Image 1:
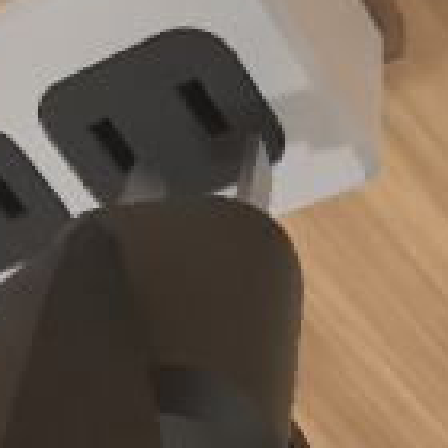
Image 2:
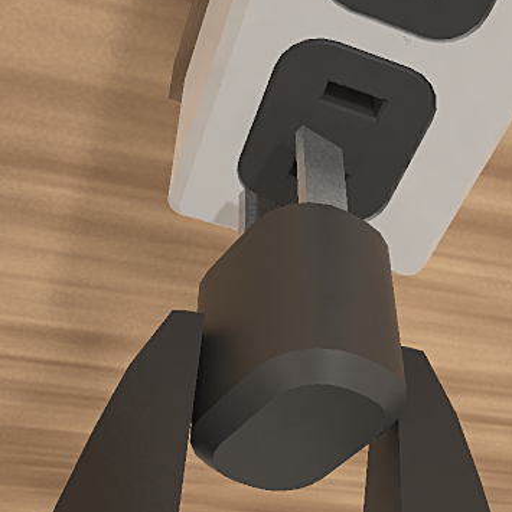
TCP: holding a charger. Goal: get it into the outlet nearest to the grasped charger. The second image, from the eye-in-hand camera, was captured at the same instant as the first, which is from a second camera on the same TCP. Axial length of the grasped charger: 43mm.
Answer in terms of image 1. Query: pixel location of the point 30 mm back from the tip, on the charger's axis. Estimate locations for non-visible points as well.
[153, 351]

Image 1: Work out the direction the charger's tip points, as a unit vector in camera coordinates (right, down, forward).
[0.20, -0.45, 0.87]

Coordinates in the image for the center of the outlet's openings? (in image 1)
[158, 129]

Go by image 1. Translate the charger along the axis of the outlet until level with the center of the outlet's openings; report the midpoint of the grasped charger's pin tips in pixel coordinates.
[211, 146]

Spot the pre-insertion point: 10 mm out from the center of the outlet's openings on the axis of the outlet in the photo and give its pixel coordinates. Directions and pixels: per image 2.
[337, 186]

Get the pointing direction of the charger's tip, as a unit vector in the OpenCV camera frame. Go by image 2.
[-0.12, -0.76, 0.64]

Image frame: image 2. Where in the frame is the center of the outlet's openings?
[335, 140]

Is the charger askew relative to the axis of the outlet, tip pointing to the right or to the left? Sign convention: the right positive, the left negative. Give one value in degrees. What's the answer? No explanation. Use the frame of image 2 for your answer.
-1

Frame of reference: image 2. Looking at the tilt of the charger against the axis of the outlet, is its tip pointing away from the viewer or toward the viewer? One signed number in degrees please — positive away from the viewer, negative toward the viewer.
-3

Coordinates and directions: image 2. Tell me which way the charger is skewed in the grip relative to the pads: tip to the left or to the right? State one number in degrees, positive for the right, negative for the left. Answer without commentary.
-3

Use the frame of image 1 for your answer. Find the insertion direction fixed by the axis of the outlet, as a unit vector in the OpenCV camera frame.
[0.21, -0.50, 0.84]

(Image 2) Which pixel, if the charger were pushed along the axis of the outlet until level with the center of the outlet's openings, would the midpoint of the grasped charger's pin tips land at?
[289, 155]

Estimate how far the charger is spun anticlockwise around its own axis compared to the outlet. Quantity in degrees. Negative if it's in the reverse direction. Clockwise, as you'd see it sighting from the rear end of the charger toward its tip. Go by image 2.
-17

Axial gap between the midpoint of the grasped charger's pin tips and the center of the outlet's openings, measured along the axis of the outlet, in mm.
3.2 mm

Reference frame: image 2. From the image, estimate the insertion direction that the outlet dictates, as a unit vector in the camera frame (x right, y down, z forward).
[-0.10, -0.73, 0.68]

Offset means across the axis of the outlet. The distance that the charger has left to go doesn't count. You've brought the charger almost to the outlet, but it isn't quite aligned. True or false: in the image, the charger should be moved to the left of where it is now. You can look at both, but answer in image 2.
False

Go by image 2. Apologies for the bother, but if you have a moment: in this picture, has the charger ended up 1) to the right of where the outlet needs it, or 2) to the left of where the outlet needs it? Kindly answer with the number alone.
2

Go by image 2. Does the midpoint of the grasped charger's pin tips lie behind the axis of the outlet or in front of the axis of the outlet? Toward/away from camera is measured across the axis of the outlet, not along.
behind

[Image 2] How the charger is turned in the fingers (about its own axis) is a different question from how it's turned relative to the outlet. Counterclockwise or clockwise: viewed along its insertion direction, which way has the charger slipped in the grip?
It has slipped clockwise in the grip.

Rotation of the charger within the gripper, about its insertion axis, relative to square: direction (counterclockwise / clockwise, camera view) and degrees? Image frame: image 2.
clockwise, 24°

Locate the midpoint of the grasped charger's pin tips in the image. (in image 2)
[289, 170]

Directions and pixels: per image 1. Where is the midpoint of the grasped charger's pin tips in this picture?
[207, 162]
